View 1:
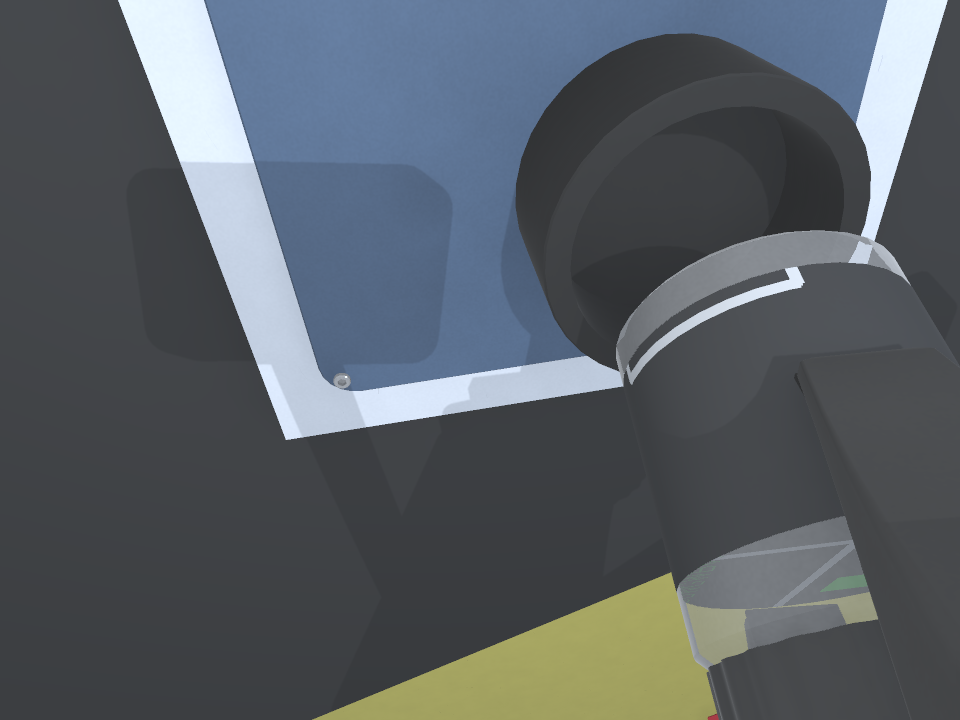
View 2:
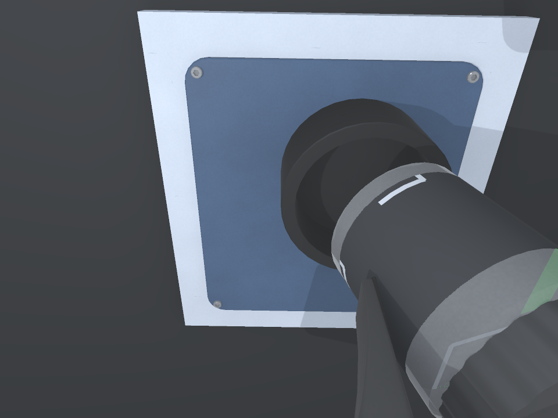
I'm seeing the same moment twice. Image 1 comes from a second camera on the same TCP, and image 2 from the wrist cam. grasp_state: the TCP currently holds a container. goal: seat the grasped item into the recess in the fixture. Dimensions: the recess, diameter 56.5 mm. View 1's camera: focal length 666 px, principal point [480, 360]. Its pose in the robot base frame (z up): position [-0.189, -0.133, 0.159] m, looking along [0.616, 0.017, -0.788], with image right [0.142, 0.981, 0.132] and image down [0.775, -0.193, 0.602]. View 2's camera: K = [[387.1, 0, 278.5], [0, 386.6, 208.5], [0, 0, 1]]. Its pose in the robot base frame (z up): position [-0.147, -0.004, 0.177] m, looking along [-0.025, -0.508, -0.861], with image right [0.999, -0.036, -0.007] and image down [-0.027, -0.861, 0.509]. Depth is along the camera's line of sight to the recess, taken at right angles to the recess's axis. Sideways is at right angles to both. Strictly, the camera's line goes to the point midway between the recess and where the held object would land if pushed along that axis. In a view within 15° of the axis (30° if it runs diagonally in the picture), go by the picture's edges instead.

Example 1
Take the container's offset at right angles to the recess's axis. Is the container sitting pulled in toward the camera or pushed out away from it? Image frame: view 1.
Pushed out away from the camera, 6.6 mm.

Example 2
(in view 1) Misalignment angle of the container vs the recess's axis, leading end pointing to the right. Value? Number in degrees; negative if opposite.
14

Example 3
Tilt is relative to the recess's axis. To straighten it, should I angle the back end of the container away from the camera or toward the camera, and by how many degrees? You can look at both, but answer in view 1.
Toward the camera, 13 degrees

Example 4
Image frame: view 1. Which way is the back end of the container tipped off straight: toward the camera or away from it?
The back end is tipped away from the camera.
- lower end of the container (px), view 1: [747, 320]
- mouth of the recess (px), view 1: [706, 248]
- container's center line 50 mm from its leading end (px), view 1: [856, 587]
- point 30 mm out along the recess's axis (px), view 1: [778, 332]
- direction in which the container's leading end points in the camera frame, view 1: [-0.10, -0.83, 0.56]
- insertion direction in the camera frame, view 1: [-0.13, -0.60, 0.79]
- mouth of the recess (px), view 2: [366, 205]
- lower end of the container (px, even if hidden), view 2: [395, 225]
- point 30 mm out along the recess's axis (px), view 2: [383, 251]
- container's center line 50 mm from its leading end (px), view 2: [503, 337]
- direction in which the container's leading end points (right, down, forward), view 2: [-0.31, -0.53, 0.79]
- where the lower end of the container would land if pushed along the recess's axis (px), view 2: [384, 201]
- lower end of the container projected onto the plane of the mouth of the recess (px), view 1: [711, 276]
